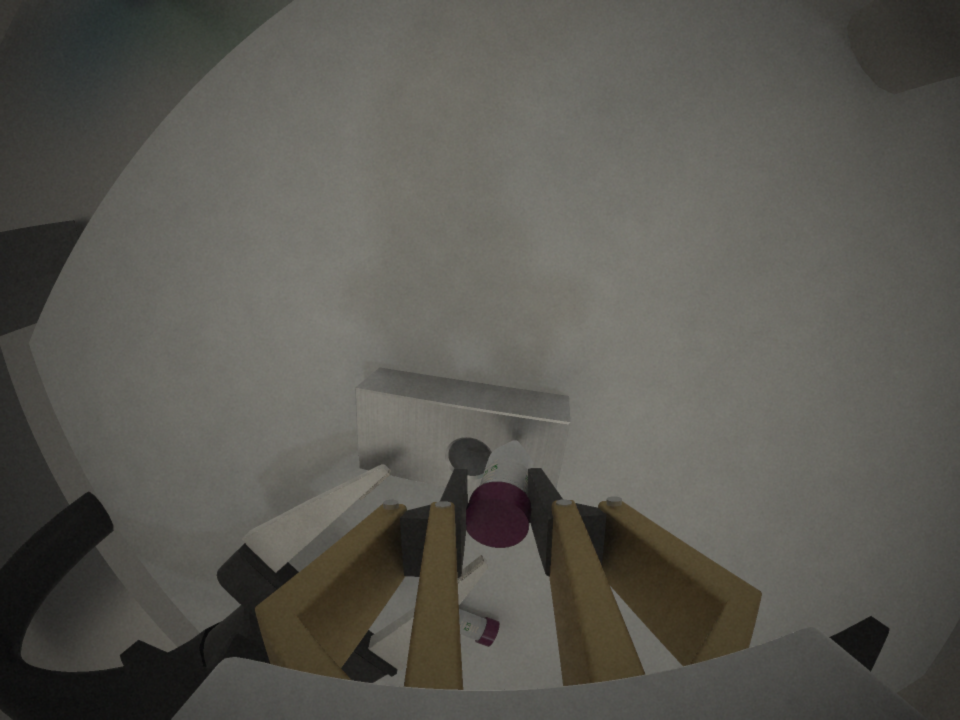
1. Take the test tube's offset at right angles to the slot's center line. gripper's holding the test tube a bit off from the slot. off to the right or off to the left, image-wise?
to the right

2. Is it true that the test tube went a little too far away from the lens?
No

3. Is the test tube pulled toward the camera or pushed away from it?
pulled
